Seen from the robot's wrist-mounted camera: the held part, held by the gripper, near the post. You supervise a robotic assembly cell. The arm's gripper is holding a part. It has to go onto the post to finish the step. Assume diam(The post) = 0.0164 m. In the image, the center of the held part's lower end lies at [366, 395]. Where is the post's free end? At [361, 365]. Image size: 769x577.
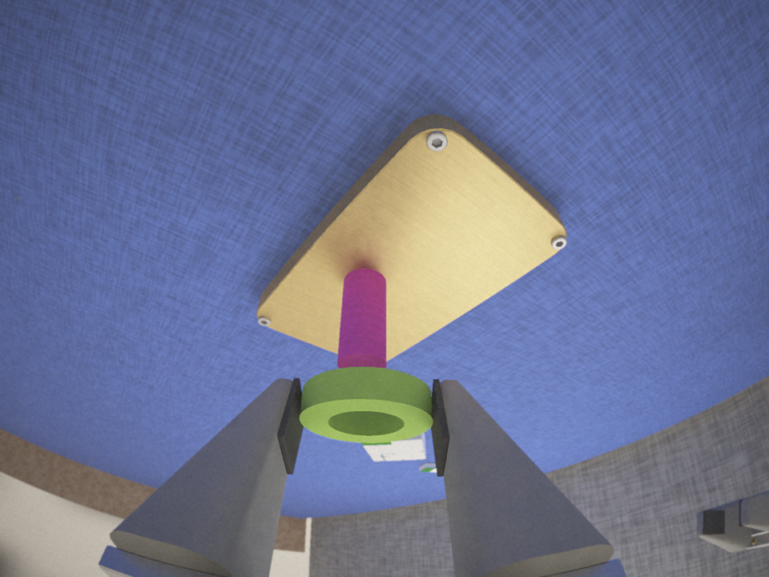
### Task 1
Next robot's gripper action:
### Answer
It's lined up and straight, so push it straight on.
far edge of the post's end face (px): [361, 376]
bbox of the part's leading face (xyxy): [302, 366, 430, 417]
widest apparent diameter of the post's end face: 49 px
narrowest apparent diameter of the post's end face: 23 px
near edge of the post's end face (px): [362, 353]
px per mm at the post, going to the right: 3.0
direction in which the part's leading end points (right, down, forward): [0.00, -0.78, 0.63]
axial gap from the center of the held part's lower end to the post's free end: 11.5 mm
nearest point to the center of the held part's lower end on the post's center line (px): [360, 397]
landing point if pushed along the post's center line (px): [367, 363]
